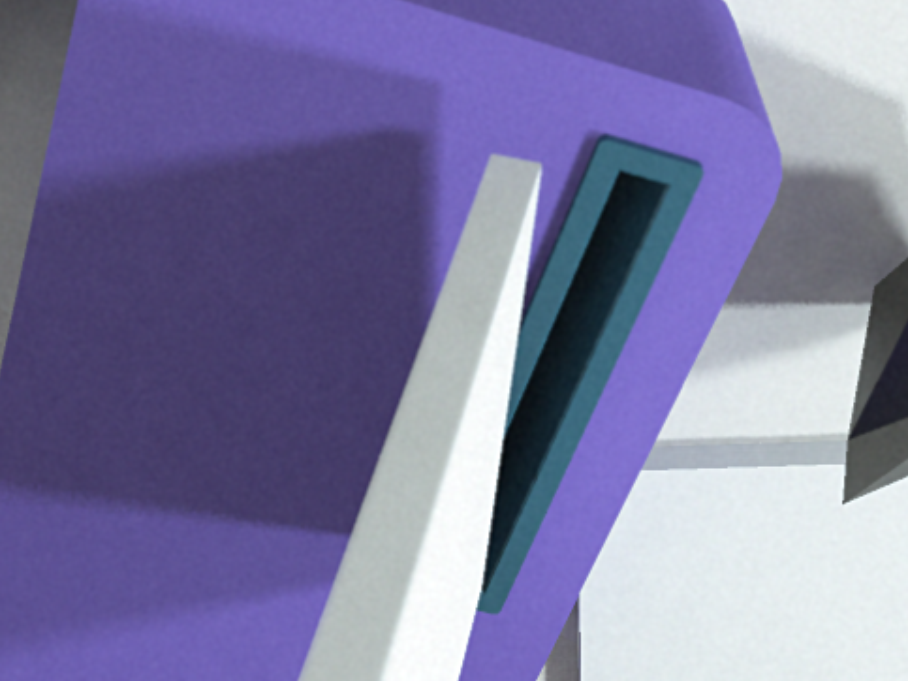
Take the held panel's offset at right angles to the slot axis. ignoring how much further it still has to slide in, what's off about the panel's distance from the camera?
it's too close
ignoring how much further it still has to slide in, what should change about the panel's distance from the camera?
make it farther
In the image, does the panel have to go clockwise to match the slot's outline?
Yes.
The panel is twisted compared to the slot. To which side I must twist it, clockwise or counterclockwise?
Clockwise
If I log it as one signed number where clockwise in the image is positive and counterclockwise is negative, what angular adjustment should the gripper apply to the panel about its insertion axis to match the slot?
12°
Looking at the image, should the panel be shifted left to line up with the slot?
No
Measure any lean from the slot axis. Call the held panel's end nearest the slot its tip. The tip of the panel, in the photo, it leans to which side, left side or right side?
right
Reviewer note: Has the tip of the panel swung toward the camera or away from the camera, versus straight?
The tip has swung 3° toward the camera.
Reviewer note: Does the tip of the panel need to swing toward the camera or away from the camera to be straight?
The tip needs to swing 3° away from the camera.
